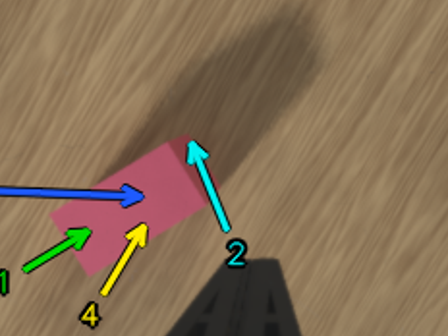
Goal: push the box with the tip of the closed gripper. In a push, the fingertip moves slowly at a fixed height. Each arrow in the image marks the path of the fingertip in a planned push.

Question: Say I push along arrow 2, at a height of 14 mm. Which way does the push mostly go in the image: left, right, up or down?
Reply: up

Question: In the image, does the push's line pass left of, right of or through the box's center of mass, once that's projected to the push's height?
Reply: Right of it

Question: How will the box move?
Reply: It slides, and turns counterclockwise by about 45° (seen from above).
